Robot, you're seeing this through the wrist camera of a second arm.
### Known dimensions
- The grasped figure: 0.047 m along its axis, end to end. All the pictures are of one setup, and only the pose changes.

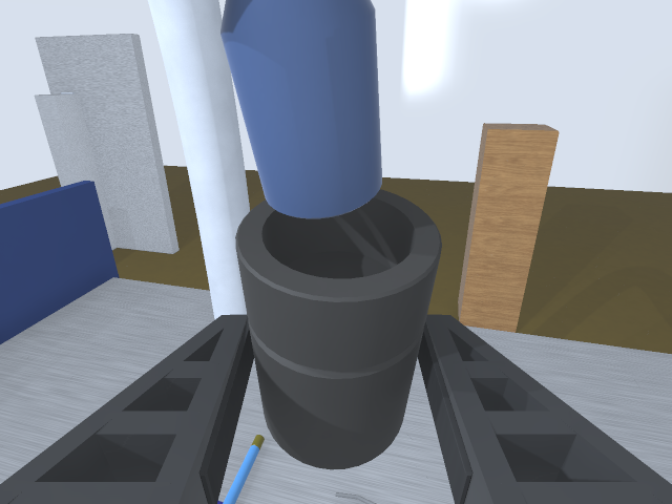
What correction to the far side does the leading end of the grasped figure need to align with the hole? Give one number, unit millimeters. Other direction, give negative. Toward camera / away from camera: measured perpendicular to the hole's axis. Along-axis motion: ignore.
-4.6
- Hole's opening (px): [338, 228]
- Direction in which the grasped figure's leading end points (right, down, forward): [0.11, 0.76, 0.65]

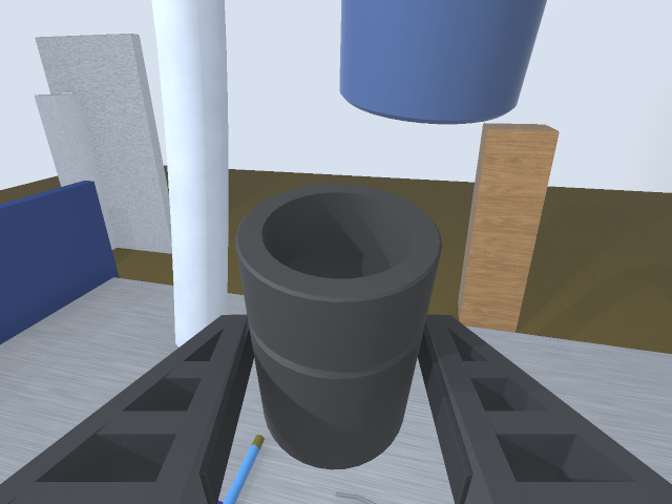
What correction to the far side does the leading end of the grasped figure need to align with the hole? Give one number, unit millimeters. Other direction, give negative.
5.7
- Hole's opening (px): [338, 228]
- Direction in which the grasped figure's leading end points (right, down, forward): [-0.02, 0.80, 0.60]

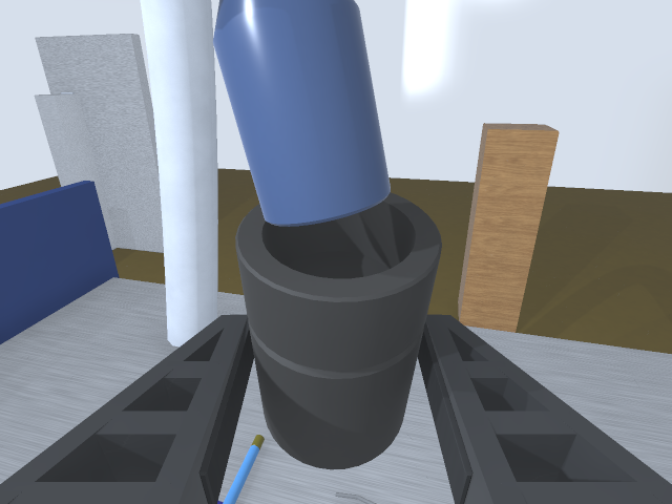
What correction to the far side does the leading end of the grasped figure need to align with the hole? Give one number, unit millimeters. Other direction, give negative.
1.5
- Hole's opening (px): [338, 228]
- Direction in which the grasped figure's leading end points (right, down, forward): [0.22, 0.92, 0.33]
